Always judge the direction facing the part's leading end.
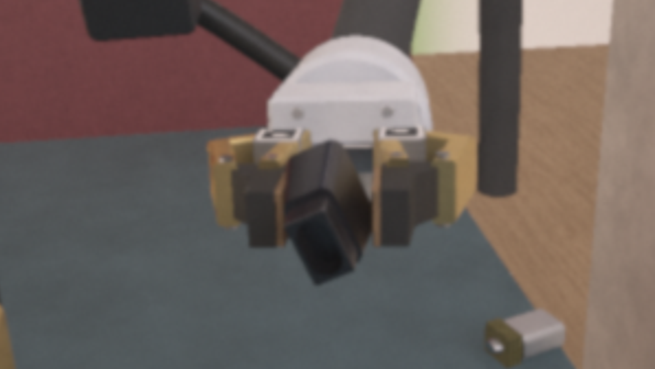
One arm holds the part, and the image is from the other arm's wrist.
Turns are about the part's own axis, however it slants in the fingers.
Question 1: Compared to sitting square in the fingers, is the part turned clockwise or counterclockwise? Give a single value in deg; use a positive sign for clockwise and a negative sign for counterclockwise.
-23
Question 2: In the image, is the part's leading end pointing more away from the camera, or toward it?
toward
